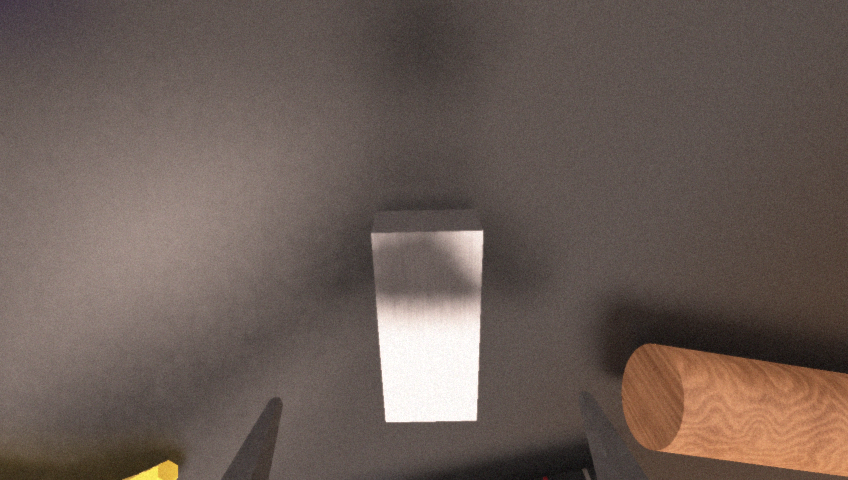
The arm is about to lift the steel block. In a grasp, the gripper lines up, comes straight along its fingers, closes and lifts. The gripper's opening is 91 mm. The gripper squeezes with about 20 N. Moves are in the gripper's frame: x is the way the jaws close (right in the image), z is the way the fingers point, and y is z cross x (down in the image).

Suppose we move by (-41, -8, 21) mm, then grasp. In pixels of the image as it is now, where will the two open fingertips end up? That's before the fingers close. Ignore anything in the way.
(168, 330) and (442, 325)

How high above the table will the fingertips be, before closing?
11 mm

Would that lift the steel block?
No.

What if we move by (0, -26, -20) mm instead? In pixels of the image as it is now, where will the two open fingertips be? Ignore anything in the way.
(235, 420) and (626, 413)

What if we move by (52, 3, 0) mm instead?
(451, 402) and (746, 397)

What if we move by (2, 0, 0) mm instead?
(286, 400) and (584, 395)

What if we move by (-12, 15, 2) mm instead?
(256, 420) and (530, 415)
